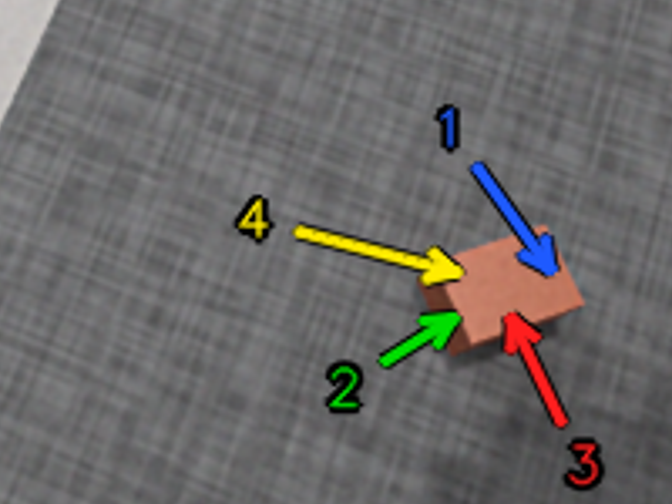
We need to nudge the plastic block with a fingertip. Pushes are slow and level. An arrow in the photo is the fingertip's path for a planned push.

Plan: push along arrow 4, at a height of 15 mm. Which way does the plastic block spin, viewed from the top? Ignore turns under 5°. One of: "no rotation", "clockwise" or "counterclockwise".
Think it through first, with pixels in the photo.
The push goes from [299, 231] to [455, 272].
In the photo, it goes mostly right.
The center of mass is at [497, 291]. Projected to the push's height, it's at [503, 287].
The push's line passes through the center of mass.
Pushing right, through the center of mass, slides it with almost no turn.
Answer: no rotation
